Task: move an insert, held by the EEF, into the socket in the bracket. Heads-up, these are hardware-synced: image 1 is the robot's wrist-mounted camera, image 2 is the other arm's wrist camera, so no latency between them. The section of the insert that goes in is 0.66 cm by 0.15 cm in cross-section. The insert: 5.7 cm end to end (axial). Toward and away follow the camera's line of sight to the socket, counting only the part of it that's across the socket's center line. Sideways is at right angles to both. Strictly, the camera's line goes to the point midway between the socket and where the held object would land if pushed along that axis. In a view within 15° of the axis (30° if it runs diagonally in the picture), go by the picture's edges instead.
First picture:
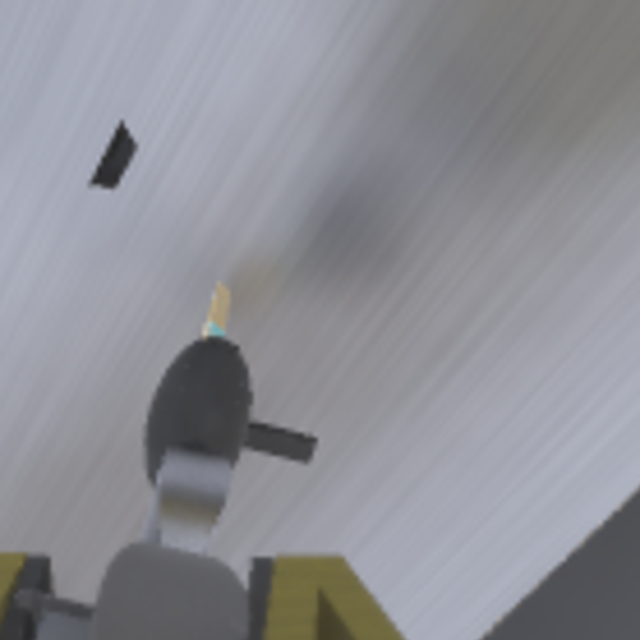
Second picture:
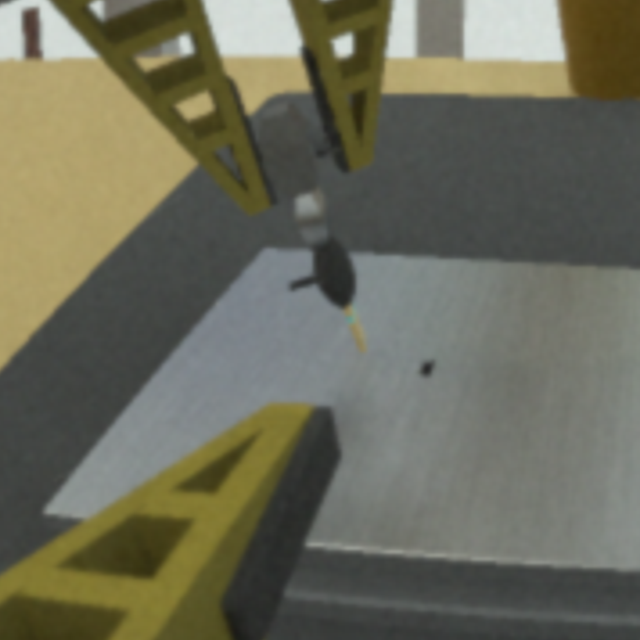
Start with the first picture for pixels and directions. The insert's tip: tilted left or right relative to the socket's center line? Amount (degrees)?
Left, 13 degrees

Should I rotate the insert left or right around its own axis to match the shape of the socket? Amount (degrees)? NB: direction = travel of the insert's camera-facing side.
Right, 13 degrees

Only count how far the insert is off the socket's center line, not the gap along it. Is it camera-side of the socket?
No.

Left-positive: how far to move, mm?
17 mm

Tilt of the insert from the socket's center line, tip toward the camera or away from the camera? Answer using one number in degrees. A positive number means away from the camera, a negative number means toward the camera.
12

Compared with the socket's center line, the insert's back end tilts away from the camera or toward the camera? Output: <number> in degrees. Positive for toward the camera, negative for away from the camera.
12
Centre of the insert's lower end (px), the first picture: (217, 309)
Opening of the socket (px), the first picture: (115, 160)
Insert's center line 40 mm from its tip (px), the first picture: (168, 590)
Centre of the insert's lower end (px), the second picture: (362, 345)
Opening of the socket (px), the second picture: (426, 368)
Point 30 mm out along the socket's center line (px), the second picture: (424, 235)
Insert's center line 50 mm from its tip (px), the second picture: (286, 141)
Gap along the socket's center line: 1 mm
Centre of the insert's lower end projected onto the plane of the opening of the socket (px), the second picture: (363, 350)
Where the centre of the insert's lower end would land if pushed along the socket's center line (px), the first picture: (222, 303)

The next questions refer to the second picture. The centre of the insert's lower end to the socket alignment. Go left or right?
Right

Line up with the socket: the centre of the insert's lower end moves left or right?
Right
